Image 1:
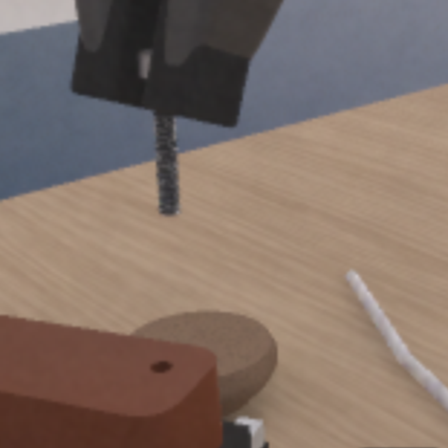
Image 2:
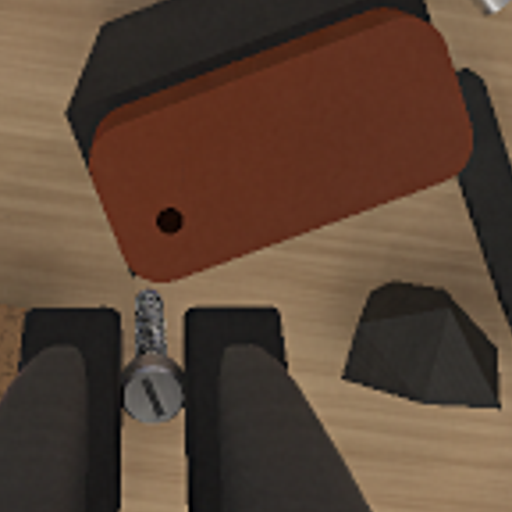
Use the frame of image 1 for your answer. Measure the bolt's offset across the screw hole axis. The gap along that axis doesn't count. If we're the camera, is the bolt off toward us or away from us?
toward us

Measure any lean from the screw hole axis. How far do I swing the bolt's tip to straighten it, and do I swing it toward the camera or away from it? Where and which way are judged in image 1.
3°, away from the camera

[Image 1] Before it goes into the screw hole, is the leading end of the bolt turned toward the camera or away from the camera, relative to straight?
toward

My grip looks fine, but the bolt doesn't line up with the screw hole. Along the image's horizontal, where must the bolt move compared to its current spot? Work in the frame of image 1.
To the left of it.

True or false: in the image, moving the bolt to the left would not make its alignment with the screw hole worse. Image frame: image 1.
True

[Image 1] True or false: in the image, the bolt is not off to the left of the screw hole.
True
